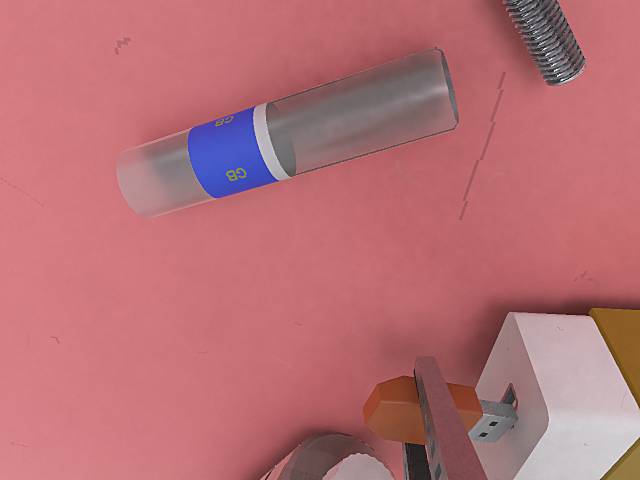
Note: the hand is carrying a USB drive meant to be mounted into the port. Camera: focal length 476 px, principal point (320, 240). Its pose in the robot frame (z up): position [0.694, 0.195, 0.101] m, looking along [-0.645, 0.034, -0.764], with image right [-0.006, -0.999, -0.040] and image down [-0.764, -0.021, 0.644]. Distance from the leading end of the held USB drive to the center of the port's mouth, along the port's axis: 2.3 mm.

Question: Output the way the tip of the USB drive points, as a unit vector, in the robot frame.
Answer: [-0.30, -0.95, -0.06]
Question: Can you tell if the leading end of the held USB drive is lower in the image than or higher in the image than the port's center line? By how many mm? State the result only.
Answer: 4.4 mm lower
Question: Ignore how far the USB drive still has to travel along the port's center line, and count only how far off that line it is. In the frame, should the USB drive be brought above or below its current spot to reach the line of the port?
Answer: Above
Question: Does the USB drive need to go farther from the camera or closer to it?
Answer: Farther from the camera, by 3.2 mm.
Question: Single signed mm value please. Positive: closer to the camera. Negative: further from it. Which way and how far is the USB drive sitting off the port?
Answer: 3.2
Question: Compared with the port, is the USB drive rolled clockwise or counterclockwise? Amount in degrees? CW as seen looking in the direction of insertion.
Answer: 3° counterclockwise
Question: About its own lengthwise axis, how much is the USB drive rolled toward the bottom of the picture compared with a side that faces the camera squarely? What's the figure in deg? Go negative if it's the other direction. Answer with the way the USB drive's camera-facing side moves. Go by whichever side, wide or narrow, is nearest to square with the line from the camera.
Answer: -36
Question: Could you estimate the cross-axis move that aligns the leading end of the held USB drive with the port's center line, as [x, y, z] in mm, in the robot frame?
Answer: [-0.5, 0.0, -5.4]
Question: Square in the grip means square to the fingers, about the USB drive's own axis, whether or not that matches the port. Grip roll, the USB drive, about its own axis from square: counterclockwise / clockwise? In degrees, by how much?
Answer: 0°
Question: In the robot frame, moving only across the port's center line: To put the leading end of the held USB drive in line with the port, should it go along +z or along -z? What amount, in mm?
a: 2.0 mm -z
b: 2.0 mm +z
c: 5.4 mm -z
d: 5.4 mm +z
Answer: c
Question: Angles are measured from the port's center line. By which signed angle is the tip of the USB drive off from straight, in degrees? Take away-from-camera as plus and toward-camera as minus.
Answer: +15°
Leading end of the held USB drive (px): (504, 424)
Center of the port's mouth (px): (507, 407)
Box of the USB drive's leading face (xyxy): [490, 404, 519, 443]
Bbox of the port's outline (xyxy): [498, 386, 516, 427]
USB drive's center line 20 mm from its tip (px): (436, 414)
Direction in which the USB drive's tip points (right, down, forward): [0.95, 0.21, 0.21]
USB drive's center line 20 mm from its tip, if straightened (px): (429, 420)
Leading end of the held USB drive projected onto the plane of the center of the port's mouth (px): (513, 424)
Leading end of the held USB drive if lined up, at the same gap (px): (498, 406)
